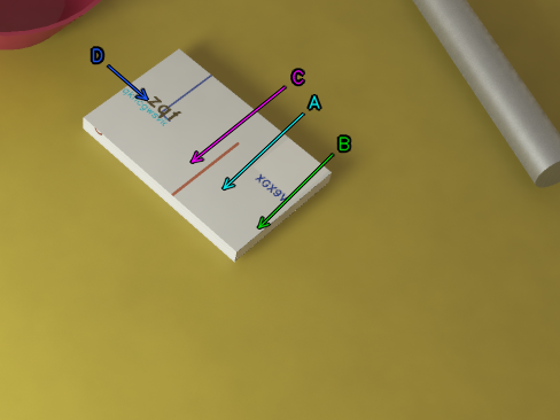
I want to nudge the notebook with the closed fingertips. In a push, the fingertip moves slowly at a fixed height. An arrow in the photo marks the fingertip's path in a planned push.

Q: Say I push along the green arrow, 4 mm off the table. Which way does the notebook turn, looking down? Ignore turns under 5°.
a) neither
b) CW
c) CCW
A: b
